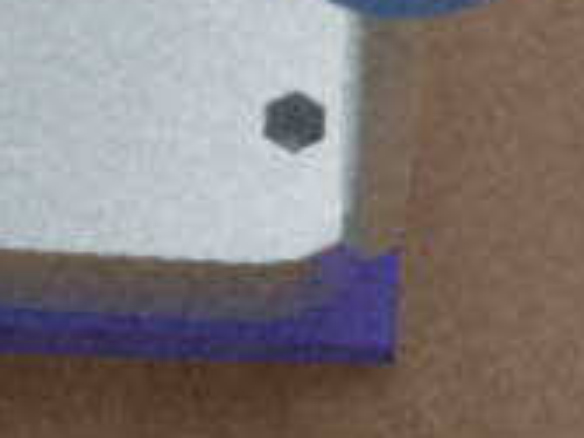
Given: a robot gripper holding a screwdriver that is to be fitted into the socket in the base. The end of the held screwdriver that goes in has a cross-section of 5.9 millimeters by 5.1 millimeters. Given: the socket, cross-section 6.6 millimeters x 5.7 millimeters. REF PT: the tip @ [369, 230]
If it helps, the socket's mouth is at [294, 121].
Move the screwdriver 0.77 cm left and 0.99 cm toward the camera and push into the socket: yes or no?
No. That move goes the wrong way. Tilt the screwdriver's back end 2.1° away from the camera, pivoting on its tip. Move the screwdriver 0.77 cm left and 0.99 cm away from the camera. Then guide it straight in.
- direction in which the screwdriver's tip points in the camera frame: [-0.03, 0.39, 0.92]
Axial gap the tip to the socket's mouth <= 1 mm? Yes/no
yes
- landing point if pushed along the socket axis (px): [369, 231]
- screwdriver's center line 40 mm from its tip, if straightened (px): [399, 31]
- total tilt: 2.5°
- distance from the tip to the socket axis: 1.26 cm
